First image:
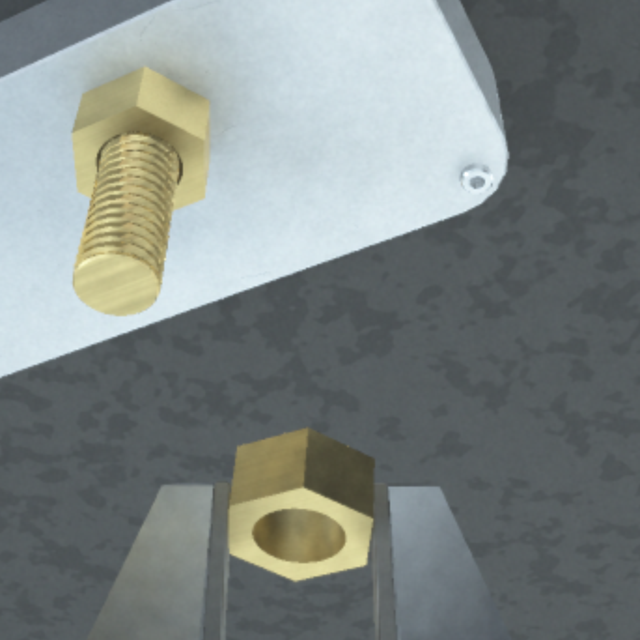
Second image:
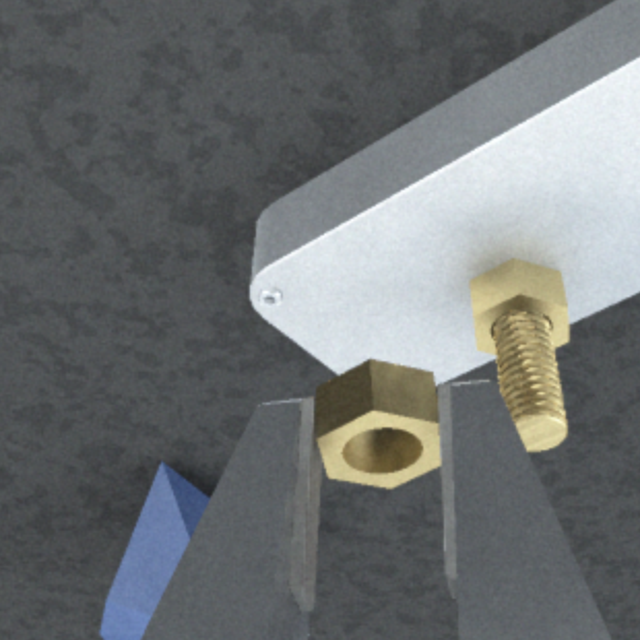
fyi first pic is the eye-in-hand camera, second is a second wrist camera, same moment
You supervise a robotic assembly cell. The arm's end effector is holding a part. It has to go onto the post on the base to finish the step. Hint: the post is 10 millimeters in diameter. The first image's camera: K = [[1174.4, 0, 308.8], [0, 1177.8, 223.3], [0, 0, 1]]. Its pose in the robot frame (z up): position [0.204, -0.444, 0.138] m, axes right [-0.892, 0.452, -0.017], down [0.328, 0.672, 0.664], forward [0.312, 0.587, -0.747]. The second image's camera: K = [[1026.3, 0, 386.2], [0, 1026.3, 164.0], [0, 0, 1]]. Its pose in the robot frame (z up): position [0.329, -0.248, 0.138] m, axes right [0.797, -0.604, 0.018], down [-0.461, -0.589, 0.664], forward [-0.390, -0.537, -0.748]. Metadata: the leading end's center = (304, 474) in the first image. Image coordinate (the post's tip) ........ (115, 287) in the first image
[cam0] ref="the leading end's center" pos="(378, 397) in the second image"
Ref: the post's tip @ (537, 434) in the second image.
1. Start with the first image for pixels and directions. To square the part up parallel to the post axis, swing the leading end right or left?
Left
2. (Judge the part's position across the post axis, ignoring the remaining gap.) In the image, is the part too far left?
No
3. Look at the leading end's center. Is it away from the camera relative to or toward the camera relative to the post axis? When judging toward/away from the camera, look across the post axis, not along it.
Away
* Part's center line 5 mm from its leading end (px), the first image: (301, 510)
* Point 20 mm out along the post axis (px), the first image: (86, 432)
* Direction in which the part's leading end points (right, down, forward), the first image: [0.06, -0.66, 0.75]
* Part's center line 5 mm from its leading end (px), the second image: (381, 428)
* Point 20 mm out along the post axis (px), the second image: (555, 556)
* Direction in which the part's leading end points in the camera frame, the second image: [-0.06, -0.66, 0.75]
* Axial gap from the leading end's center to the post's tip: 6.9 mm
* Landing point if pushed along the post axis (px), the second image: (378, 357)
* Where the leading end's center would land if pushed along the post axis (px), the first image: (305, 428)
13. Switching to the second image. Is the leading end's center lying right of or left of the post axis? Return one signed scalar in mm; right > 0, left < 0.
-22.6
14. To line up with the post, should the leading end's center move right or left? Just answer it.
Right
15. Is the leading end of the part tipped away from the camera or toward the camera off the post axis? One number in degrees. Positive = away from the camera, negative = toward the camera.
0
